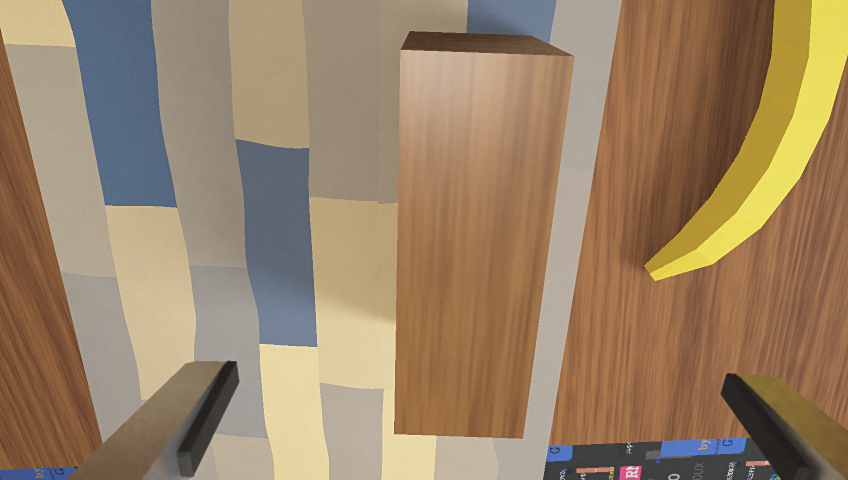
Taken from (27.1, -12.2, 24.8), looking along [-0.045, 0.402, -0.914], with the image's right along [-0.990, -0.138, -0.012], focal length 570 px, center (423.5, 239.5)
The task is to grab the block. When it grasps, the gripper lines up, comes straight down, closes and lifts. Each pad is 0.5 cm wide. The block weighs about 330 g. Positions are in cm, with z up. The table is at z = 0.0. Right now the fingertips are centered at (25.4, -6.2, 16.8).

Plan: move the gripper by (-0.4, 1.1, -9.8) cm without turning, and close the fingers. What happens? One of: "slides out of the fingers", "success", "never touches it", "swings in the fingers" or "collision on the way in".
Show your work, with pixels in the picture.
Open fingertips: (341, 221) and (588, 227)
Their height above the table: 7.1 cm
Way in: clear.
The fingers overlap it by 0.7 cm from their tips.
Width at the pads: 4.9 cm
Once gripped, the pads press on it head-on.
Weight: about 330 g
Center of mass: (464, 229), 1.5 cm horizontally from the middle of where it's gripped
The pads can hold that.
Answer: success

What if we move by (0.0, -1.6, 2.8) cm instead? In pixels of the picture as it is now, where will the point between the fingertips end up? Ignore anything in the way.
(523, 417)

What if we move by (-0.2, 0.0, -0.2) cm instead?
(493, 372)

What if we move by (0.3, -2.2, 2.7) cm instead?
(503, 364)

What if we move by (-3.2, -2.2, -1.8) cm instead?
(659, 241)

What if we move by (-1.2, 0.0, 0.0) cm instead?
(549, 385)

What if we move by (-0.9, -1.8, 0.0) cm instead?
(556, 293)

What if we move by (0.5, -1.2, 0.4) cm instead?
(463, 324)
